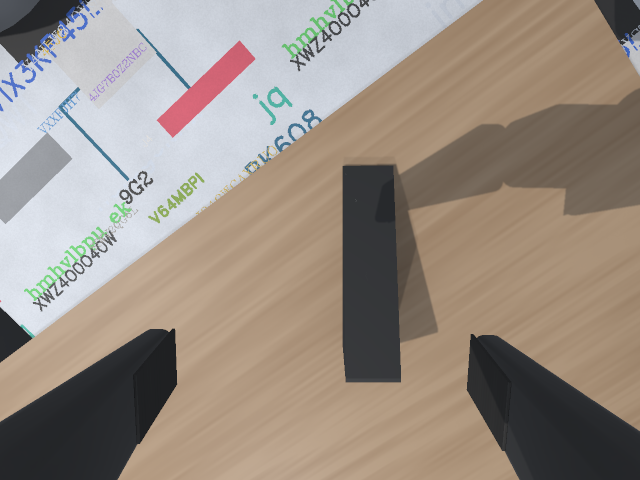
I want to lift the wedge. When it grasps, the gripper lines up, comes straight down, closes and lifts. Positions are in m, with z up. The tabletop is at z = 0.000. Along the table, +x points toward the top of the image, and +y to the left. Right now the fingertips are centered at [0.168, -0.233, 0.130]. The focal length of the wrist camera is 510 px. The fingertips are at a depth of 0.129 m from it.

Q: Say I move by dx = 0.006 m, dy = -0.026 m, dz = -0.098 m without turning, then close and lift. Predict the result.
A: The fingers miss it, and close on air.

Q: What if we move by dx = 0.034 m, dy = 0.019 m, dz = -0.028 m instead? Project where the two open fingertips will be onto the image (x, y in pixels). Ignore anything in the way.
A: [133, 209] and [382, 213]

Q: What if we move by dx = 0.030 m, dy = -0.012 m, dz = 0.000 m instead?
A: [220, 238] and [525, 243]
